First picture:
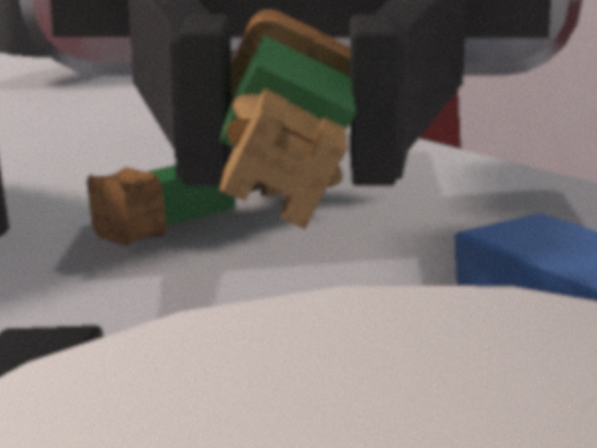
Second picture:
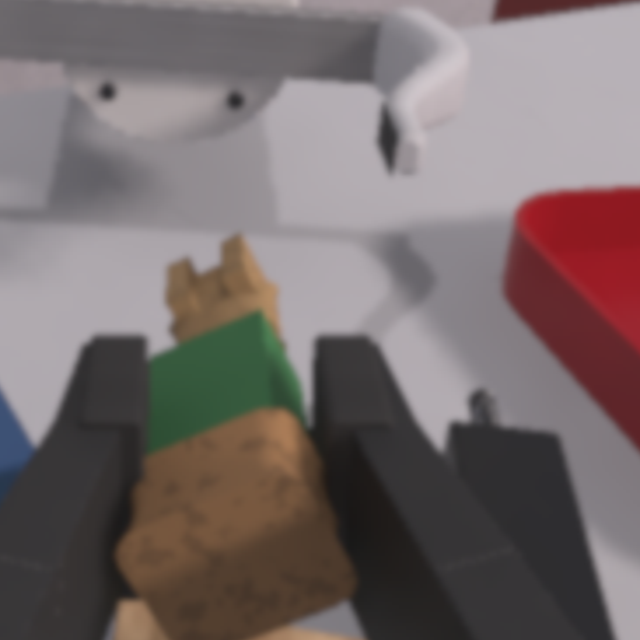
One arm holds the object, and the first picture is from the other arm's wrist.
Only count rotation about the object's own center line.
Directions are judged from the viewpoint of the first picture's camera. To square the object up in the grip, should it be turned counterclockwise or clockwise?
Counterclockwise

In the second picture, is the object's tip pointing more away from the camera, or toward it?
Away

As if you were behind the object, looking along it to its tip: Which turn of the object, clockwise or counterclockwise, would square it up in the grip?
Clockwise
